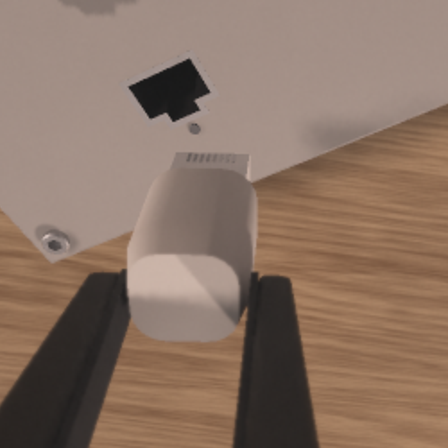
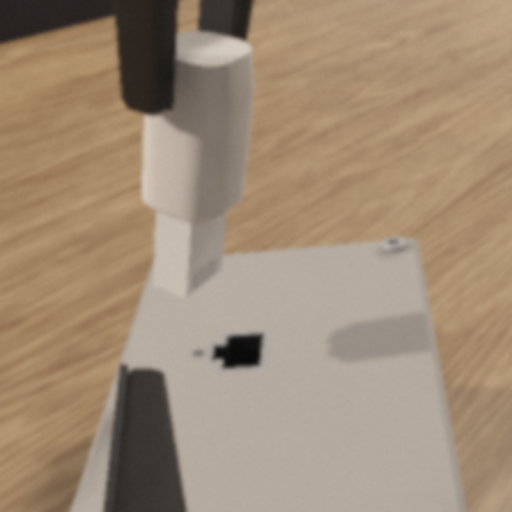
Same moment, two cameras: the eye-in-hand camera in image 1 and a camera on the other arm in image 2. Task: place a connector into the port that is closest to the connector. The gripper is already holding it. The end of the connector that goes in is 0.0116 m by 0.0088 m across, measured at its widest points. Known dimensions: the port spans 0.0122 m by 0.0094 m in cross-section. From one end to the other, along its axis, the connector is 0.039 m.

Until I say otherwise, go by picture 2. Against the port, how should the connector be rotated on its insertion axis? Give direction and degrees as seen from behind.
Anticlockwise 26°

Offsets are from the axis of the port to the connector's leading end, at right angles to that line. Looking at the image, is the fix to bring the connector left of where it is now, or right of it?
The fix is to bring it right.

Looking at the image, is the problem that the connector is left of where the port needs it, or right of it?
It's left of it.

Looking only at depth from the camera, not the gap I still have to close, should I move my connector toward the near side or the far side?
Toward the far side.

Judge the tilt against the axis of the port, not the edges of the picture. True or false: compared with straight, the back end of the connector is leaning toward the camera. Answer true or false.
true

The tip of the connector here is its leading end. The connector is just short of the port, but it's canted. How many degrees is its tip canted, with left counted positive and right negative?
+12°

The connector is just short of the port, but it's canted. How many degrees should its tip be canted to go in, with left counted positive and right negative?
-12°

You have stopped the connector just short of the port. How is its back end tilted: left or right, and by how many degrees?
Right, 12°
